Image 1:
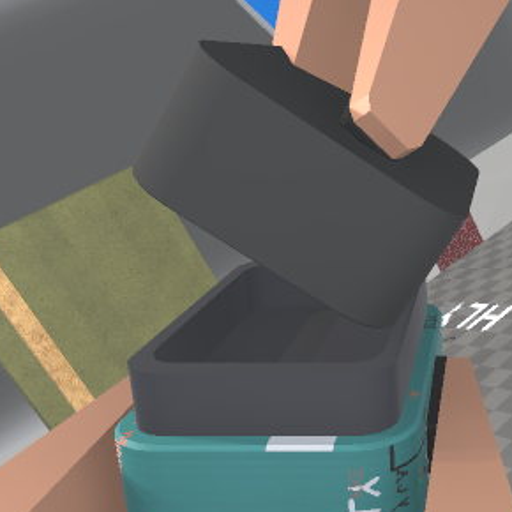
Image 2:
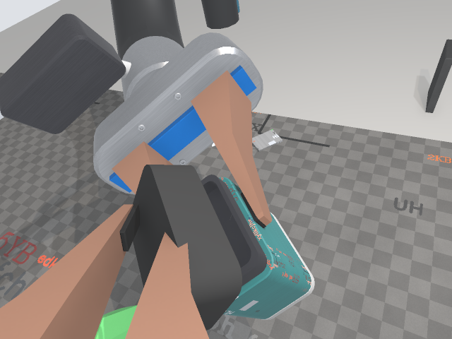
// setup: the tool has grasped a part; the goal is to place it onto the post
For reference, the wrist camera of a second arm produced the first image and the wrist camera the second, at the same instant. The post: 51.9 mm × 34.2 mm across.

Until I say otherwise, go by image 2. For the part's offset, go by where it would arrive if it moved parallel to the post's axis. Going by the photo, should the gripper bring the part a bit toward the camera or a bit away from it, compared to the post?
A bit away from the camera, 7.5 mm.

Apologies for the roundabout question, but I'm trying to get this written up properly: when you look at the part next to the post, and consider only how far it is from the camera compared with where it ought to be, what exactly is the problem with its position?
It's too close to the camera

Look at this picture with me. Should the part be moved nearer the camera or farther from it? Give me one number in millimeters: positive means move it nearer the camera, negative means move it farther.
-7.5 mm

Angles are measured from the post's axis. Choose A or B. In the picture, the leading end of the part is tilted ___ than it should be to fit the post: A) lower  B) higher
B

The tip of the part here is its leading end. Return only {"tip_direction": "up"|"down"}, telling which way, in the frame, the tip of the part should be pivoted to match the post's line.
{"tip_direction": "down"}

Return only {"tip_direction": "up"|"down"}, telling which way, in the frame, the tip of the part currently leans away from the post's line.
{"tip_direction": "up"}

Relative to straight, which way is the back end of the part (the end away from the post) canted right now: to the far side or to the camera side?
Far side

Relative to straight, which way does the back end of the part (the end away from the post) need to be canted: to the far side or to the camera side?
Camera side

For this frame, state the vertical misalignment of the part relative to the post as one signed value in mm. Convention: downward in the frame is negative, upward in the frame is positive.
-4.8 mm

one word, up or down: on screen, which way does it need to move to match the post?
up
